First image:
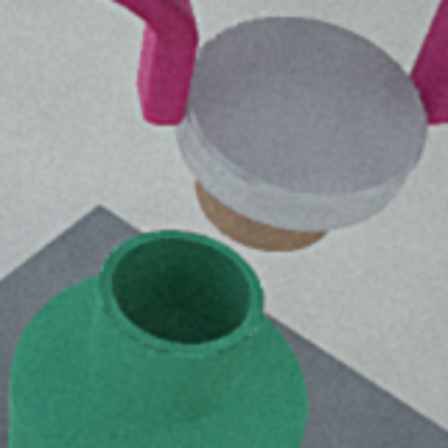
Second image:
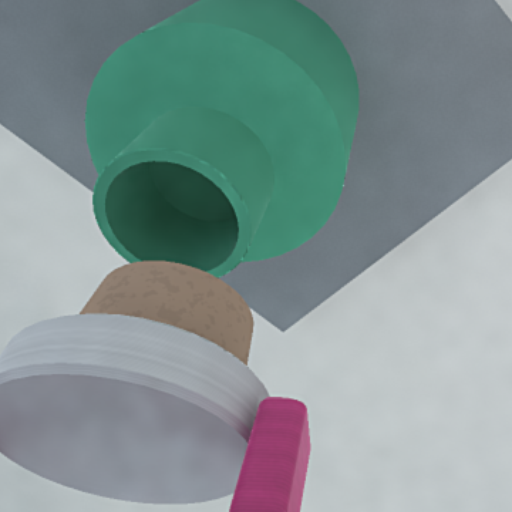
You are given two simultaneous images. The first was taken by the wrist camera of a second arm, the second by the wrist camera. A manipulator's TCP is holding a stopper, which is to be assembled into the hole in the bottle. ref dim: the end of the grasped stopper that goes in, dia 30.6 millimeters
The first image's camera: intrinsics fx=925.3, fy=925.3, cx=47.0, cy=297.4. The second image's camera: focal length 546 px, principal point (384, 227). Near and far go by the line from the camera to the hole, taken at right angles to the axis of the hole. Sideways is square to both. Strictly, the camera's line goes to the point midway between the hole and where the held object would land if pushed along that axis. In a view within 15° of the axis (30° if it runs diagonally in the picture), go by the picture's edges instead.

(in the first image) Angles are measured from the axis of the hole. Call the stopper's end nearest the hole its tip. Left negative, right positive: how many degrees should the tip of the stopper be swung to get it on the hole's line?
3°

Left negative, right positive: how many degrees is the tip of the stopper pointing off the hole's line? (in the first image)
-3°

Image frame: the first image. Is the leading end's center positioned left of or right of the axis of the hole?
right

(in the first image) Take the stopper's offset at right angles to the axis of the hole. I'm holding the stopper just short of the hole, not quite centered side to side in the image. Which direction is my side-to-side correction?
Leftward.

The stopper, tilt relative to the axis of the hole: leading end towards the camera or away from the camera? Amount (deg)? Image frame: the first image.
9 degrees away
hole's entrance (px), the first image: (181, 288)
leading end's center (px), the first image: (266, 191)
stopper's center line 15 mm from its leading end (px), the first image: (288, 142)
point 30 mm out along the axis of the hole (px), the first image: (205, 190)
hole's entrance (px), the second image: (172, 221)
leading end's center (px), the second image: (177, 314)
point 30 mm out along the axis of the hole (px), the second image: (114, 304)
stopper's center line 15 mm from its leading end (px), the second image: (148, 384)
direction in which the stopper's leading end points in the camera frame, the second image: [0.04, -0.67, 0.74]
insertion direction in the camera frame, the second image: [0.04, -0.53, 0.85]
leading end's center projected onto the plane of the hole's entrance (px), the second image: (223, 227)
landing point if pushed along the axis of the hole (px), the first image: (235, 292)
